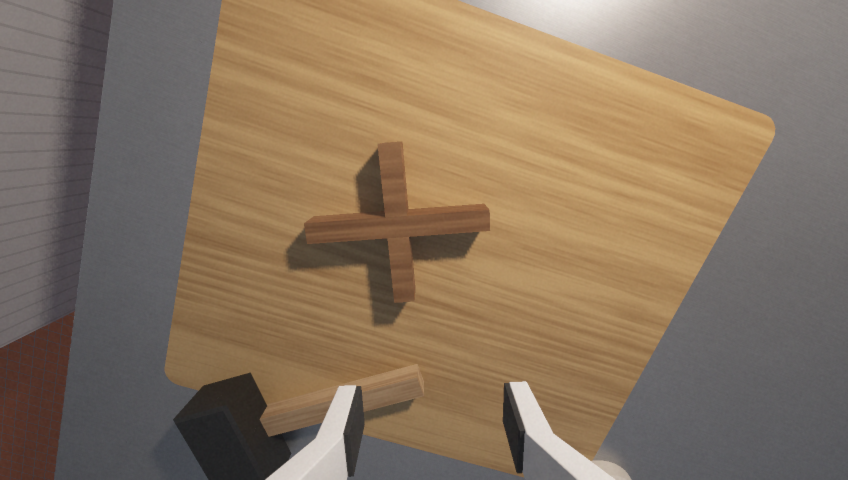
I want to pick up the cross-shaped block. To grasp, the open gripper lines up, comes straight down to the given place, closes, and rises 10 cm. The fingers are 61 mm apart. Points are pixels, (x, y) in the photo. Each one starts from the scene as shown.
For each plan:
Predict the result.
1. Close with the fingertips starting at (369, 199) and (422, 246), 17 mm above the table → It's held firmly, and lifts cleanly.
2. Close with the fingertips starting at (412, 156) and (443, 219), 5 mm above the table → A finger hits the cross-shaped block on the way in.
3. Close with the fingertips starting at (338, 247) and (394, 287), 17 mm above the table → A finger hits the cross-shaped block on the way in.
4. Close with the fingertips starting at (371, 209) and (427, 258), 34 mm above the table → The fingers miss it, and close on air.
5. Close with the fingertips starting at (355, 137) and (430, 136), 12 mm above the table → It's held firmly, and lifts cleanly.
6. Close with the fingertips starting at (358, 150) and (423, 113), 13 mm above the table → A finger catches its edge, and pushes it aside.
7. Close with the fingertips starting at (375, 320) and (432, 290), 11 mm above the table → A finger catches its edge, and pushes it aside.
